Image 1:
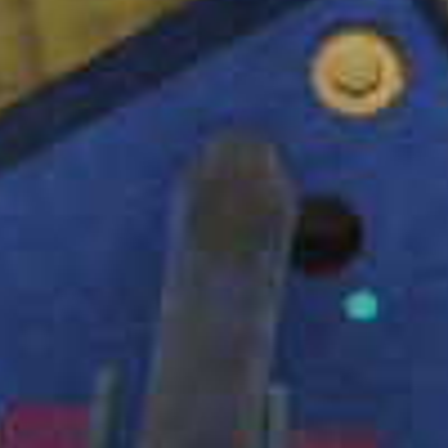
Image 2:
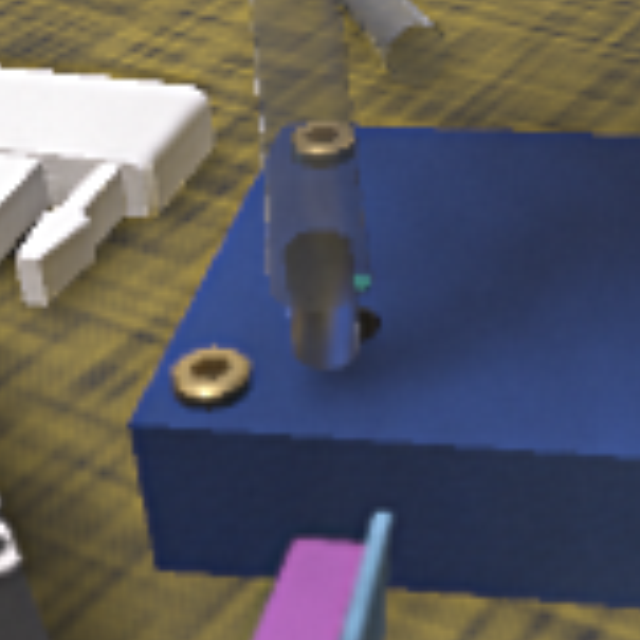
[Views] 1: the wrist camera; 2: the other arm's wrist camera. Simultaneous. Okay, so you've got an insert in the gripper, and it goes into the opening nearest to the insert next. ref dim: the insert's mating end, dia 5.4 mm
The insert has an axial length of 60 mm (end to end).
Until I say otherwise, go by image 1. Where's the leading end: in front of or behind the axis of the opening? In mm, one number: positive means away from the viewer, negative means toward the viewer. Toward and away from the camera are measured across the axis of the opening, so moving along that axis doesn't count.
-7

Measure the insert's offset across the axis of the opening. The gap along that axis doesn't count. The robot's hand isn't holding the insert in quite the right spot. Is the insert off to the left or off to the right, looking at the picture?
It's off to the left.

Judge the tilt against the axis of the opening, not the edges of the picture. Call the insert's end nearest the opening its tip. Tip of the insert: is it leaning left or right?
Right.
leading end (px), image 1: (240, 165)
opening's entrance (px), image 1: (317, 235)
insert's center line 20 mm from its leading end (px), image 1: (221, 295)
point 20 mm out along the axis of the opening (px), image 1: (321, 371)
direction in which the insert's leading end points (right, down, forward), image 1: [0.13, -0.35, 0.93]
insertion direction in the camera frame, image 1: [0.09, -0.35, 0.93]
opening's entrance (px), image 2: (342, 325)
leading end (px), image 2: (326, 350)
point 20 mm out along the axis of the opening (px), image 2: (319, 117)
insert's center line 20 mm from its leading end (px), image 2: (307, 134)
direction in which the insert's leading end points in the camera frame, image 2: [0.03, 0.82, 0.57]
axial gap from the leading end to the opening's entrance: 4 mm
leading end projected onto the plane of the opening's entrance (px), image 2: (331, 386)
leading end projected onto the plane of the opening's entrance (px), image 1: (241, 145)
